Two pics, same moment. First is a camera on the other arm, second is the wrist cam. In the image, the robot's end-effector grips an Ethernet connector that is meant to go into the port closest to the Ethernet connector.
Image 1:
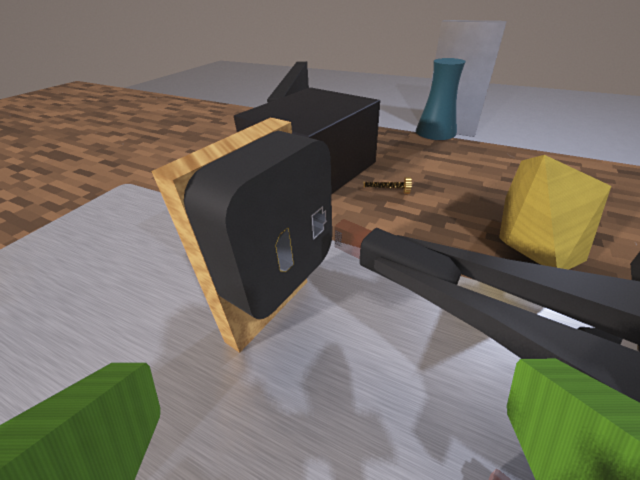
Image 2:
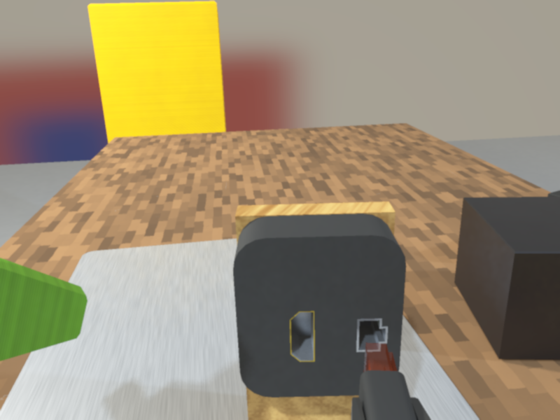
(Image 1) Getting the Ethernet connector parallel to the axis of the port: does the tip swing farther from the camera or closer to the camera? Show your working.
Tip at [338, 232]
30 mm back along its center line: [400, 261]
If it were straight, that would be at [402, 258]
The difference has a component of 0.6 px closer to the camera
At about 0.58 px/mm, that's 0.6 / 0.58 = 1.0 mm
Its back end leans asin(1.0 / 30) = 2° that way, so its tip points farther from the camera
Answer: Closer

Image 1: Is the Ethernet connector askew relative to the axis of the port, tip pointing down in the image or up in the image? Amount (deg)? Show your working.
Tip at [338, 232]
30 mm back along its center line: [400, 261]
If it were straight, that would be at [402, 258]
The difference has a component of 3.4 px down in the image
At about 2.54 px/mm, that's 3.4 / 2.54 = 1.3 mm
Its back end leans asin(1.3 / 30) = 2° that way, so its tip points up in the image
Answer: Up, 2 degrees

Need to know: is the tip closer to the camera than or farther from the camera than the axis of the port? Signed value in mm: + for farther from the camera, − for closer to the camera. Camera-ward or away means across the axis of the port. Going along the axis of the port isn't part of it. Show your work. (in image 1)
Image 1: tip at [338, 232], port at [317, 223]
Image 2: tip at [374, 357], port at [369, 335]
Let g be the gap along the axis, d the offset away from image 1's camera, and s the offset downward in image 1
s ≈ 0.7 mm
In image 1 it looks 9.9 mm out along the axis: 0.87 g + 0.49 d = 9.9
In image 2 it looks -0.3 mm across the axis (right is positive): 0.51 d - 0.86 s = -0.3
Solving: g = 11.0 mm, d = 0.6 mm
Answer: 0.6

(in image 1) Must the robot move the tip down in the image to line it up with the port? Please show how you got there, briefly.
Tip at [338, 232], port at [317, 223]
Gap along the axis ≈ 11.0 mm
Pushed straight in, it lands at [318, 224]
Its miss has a component of 1.6 px down in the image
Scale that way ≈ 2.21 px/mm
Offset = 1.6 / 2.21 = 0.7 mm
Answer: No

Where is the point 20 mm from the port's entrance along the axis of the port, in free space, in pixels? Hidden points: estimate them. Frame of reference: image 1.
[356, 238]

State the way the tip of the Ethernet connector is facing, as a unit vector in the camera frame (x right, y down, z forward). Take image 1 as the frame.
[-0.80, -0.38, 0.48]

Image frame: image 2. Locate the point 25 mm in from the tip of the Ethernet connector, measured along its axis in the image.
[386, 413]

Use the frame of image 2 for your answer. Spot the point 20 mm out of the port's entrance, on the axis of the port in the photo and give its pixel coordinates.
[380, 372]

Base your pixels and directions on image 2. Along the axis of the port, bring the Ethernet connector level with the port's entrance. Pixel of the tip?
[368, 337]
